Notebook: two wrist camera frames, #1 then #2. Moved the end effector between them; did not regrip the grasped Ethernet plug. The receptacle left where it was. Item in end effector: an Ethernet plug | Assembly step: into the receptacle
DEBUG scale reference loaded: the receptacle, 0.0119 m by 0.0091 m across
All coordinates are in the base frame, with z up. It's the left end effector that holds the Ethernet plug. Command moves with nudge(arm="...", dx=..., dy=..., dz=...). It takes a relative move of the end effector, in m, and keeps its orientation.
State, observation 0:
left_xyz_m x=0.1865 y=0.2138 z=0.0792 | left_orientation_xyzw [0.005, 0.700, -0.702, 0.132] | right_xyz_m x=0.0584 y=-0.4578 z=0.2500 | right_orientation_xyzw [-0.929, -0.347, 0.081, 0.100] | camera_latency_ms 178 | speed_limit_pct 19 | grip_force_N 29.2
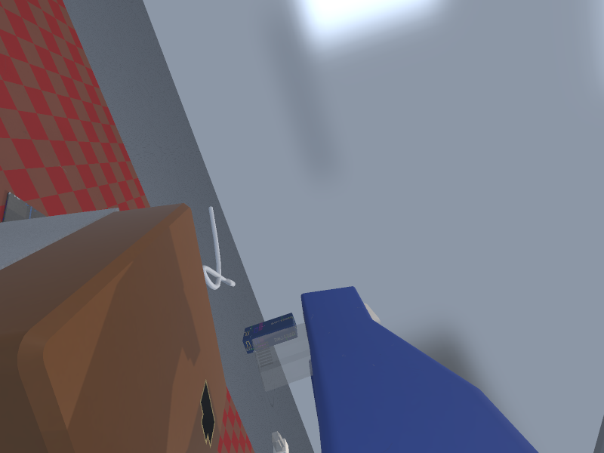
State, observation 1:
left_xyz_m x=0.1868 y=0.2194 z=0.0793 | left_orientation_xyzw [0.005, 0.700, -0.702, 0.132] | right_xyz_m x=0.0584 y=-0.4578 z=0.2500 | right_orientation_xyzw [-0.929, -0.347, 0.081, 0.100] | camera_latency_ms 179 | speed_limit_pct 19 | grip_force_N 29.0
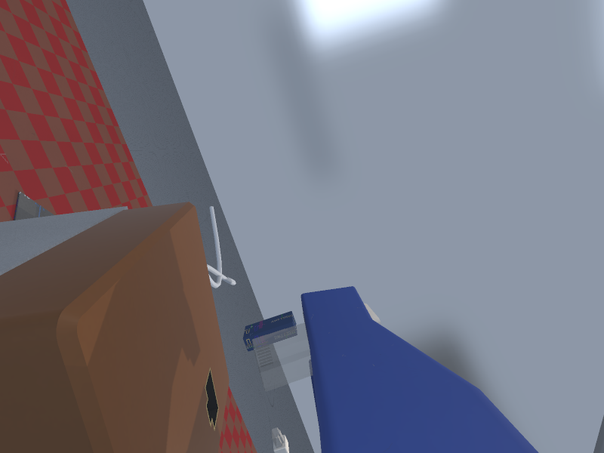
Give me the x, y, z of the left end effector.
x=0.1868 y=0.2194 z=0.0793
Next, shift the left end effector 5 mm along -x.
nudge(arm="left", dx=-0.0050, dy=0.0000, dz=0.0000)
